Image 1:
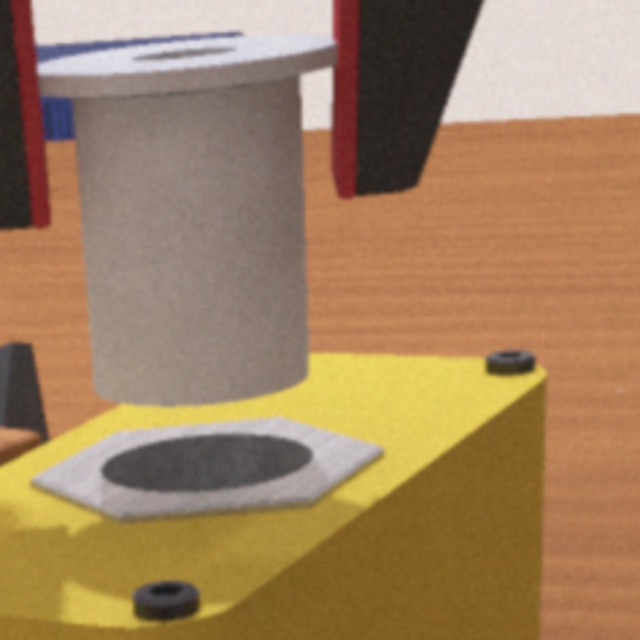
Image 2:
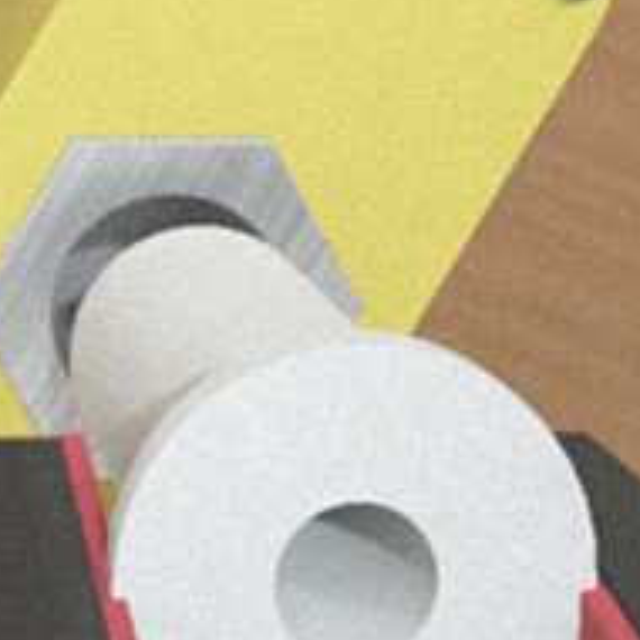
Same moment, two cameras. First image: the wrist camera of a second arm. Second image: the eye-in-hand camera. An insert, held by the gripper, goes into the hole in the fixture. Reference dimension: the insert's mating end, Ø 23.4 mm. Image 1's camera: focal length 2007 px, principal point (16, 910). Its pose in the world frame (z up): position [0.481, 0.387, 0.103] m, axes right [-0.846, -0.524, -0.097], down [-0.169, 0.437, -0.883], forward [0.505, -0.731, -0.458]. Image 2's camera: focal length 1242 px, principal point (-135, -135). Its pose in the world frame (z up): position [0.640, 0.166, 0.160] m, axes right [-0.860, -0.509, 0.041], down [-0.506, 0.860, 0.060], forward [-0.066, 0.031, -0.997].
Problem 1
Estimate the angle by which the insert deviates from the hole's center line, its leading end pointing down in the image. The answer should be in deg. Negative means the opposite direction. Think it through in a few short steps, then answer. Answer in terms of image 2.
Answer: Leading end at (198, 353)
30 mm back along its center line: (337, 555)
If it were straight, that would be at (337, 557)
The difference has a component of 1.6 px up in the image
At about 14.52 px/mm, that's 1.6 / 14.52 = 0.1 mm
Its rear end leans asin(0.1 / 30) = 0° that way
Answer: 0
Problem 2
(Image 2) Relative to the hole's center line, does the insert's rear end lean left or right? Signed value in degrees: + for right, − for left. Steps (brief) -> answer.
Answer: Leading end at (198, 353)
30 mm back along its center line: (337, 555)
If it were straight, that would be at (337, 557)
The difference has a component of 0.5 px right
At about 14.81 px/mm, that's 0.5 / 14.81 = 0.0 mm
Its rear end leans asin(0.0 / 30) = 0° that way
Answer: 0
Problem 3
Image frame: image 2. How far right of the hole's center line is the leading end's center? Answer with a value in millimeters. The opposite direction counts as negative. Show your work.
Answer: Leading end at (198, 353), hole at (169, 312)
Gap along the axis ≈ 9.0 mm
Pushed straight in, it lands at (169, 311)
Its miss has a component of 0.1 px left
Scale that way ≈ 10.12 px/mm
Offset = 0.1 / 10.12 = 0.0 mm
Answer: 0.0
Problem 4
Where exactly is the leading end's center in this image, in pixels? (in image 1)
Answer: (201, 380)
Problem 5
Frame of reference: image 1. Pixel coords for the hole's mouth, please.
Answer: (206, 461)
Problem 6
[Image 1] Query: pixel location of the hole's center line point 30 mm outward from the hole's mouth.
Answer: (190, 177)
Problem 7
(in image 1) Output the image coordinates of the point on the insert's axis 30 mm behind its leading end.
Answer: (185, 83)
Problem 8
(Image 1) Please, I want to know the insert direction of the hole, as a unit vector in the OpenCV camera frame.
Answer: [0.10, 0.88, 0.46]
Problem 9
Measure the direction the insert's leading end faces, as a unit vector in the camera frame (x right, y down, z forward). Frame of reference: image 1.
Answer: [0.10, 0.89, 0.46]
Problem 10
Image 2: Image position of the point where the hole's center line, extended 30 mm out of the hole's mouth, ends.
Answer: (285, 482)
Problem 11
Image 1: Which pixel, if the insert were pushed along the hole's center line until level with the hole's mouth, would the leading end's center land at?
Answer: (206, 461)
